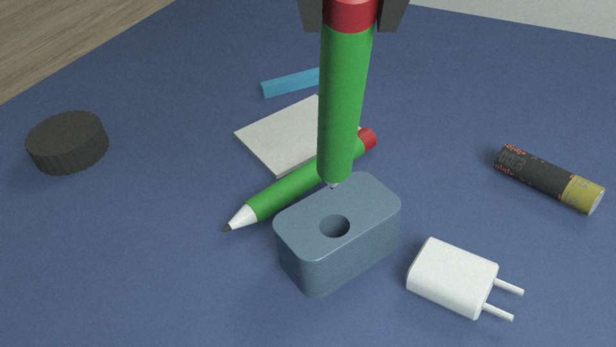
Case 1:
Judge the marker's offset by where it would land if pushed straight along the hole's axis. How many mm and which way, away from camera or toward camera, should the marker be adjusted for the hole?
1.2 mm away from the camera.
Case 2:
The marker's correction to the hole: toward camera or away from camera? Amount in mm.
Away from camera, 1.2 mm.
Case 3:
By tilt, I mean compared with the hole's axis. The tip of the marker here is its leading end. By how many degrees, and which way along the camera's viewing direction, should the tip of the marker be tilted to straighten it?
20° toward the camera
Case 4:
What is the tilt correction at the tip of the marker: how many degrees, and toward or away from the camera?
20° toward the camera
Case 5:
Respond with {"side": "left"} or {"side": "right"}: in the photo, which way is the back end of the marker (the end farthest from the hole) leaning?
{"side": "right"}
